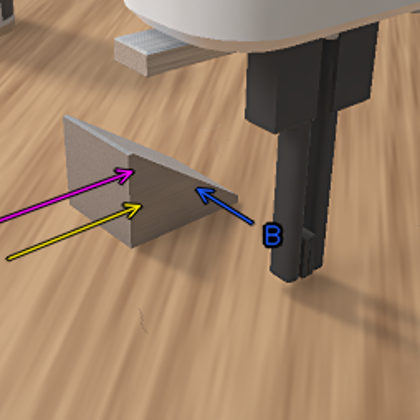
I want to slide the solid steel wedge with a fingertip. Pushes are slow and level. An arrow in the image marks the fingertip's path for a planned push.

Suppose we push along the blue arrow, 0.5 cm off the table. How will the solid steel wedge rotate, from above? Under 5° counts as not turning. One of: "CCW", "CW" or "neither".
CCW
